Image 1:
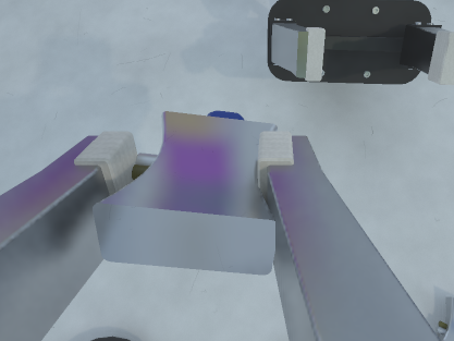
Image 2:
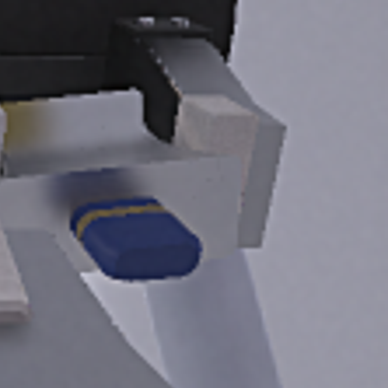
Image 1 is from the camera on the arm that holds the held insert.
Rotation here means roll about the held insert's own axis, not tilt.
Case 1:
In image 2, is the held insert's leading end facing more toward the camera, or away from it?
toward

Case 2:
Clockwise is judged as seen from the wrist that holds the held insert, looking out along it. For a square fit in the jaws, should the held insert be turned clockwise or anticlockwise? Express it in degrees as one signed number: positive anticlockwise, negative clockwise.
7
